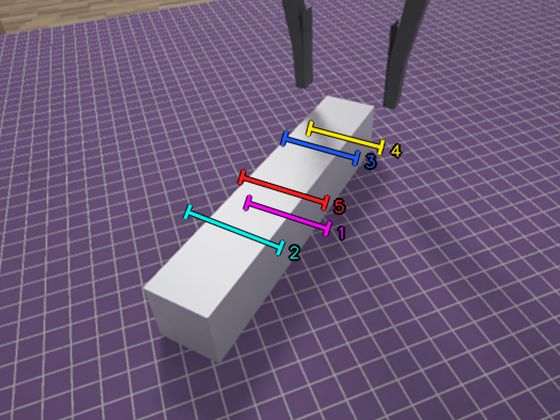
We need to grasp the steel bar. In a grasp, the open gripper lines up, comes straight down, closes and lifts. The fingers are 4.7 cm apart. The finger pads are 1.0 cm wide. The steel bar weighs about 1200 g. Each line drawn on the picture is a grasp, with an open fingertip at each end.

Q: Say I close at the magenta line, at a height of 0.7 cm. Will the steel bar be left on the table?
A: No.
